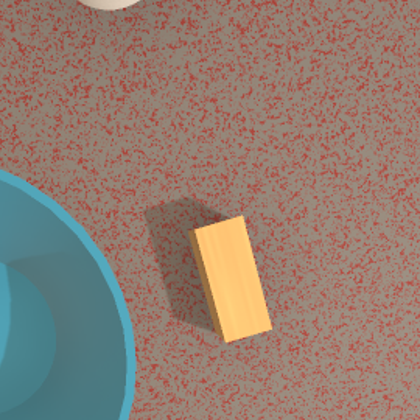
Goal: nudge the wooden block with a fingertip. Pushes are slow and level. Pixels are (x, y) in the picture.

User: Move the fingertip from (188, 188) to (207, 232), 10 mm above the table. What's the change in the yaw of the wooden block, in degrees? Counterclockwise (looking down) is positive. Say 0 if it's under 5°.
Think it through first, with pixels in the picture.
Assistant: In the picture, it goes mostly down.
The center of mass is at (228, 278).
The push's line passes through the center of mass.
Pushing down, through the center of mass, slides it with almost no turn.
Answer: 0
